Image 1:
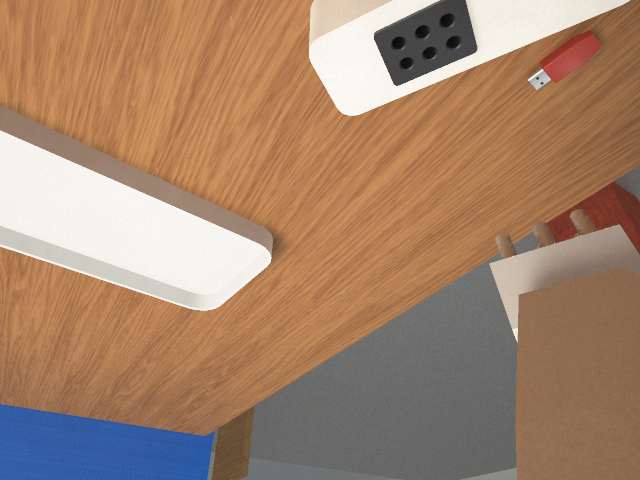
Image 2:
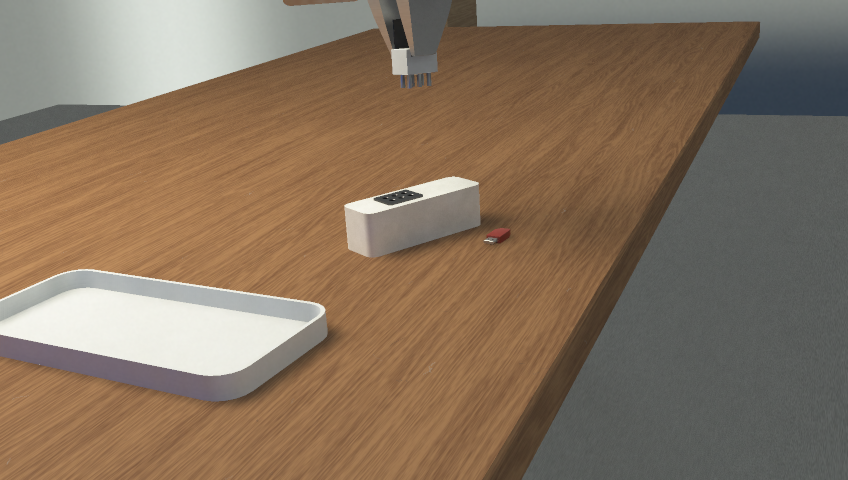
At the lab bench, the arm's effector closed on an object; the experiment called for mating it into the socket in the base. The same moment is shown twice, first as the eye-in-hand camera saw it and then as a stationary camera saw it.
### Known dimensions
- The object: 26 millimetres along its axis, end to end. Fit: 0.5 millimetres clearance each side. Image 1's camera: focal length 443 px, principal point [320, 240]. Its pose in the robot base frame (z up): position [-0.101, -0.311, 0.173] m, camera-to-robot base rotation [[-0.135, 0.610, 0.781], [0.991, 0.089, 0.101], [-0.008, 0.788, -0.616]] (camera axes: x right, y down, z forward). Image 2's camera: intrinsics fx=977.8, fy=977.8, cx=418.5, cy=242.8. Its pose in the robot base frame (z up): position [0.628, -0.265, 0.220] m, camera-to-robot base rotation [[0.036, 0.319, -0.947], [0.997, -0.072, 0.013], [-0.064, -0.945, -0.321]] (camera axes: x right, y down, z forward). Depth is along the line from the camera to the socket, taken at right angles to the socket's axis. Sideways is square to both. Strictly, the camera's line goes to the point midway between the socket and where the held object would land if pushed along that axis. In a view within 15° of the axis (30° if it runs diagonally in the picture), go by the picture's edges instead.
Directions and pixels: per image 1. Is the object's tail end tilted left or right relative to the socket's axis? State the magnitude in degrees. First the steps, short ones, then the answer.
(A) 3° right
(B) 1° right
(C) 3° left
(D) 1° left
Leading end at [541, 237]
10 mm back along its center line: [557, 271]
If it were straight, that would be at [555, 273]
The difference has a component of 2.9 px right
At about 5.16 px/mm, that's 2.9 / 5.16 = 0.6 mm
Its tail end leans asin(0.6 / 10) = 3° that way, so its leading end points left
Answer: A

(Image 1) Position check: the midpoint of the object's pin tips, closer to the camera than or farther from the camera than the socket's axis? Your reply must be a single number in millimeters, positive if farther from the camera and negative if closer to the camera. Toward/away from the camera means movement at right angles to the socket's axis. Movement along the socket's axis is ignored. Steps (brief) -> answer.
Image 1: leading end at [541, 237], socket at [426, 43]
Image 2: leading end at [416, 86], socket at [398, 196]
Let g be the gap along the axis, d the offset away from image 1's camera, and s the offset to the right in image 1
s ≈ 12.2 mm
In image 1 it looks 48.7 mm out along the axis: 0.5 g + 0.86 d - 0.06 s = 48.7
In image 2 it looks 72.5 mm out along the axis: 0.96 g - 0.22 d + 0.16 s = 72.5
Solving: g = 76.5 mm, d = 13.0 mm
Answer: 13.0

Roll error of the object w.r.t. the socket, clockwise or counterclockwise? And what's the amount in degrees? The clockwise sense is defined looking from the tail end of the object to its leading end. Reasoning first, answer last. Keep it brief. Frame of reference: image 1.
Across its leading end, its midline runs from [500, 249] to [584, 224]
Matched to the socket, that would run from [500, 249] to [584, 224]
So it's rolled about 0°
Answer: 0°
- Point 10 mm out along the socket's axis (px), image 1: [430, 60]
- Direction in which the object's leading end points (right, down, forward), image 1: [-0.01, -0.73, 0.68]
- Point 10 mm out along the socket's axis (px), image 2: [397, 182]
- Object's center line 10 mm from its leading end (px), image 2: [415, 71]
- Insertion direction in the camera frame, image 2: [0.06, 0.94, 0.32]
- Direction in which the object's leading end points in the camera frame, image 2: [0.06, 0.97, 0.24]
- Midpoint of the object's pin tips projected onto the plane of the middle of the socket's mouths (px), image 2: [423, 195]
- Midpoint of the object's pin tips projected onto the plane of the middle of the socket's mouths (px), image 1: [473, 59]
